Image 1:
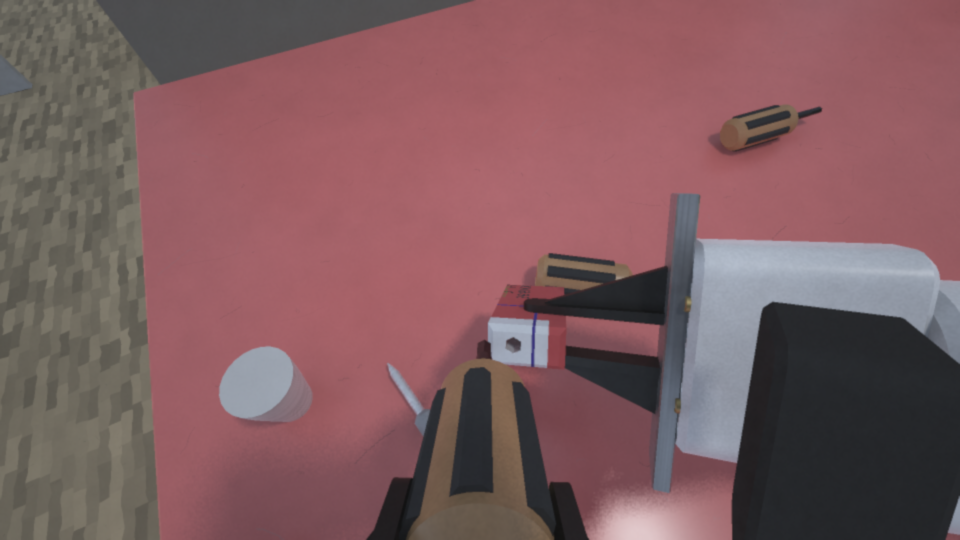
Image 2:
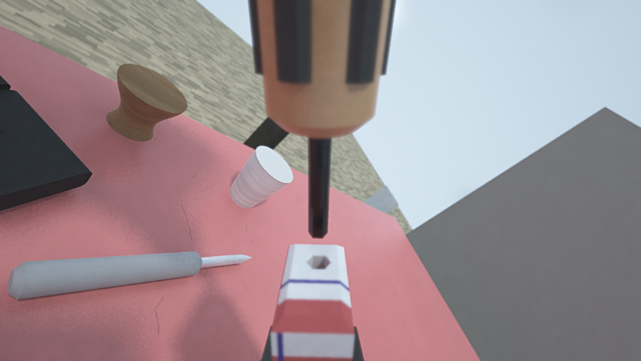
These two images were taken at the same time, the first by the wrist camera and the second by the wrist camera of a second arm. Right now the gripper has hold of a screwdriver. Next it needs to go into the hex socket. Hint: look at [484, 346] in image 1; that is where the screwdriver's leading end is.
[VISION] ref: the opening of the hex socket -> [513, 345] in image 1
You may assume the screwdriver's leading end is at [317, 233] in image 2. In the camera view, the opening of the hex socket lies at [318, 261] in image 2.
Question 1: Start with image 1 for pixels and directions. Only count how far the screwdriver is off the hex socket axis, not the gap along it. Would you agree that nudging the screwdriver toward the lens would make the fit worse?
No

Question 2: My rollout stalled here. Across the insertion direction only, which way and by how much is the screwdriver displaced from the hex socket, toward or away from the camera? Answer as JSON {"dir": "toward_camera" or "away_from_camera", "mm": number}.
{"dir": "away_from_camera", "mm": 3.3}

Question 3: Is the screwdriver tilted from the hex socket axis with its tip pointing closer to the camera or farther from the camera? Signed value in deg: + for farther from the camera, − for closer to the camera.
3

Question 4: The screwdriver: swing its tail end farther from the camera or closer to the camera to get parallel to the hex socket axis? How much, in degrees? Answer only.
Farther, 3°

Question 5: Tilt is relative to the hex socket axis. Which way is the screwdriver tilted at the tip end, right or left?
Left

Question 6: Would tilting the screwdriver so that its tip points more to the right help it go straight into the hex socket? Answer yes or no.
yes
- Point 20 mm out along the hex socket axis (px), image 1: [505, 373]
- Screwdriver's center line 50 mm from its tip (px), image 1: [482, 442]
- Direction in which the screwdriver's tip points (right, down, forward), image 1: [0.02, -0.21, 0.98]
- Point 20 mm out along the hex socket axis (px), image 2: [320, 182]
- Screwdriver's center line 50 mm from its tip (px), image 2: [322, 11]
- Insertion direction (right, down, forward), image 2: [-0.02, 0.94, 0.35]
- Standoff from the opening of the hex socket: 1.7 mm
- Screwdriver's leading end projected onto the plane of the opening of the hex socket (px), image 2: [317, 238]
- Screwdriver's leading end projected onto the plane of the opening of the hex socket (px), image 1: [485, 344]
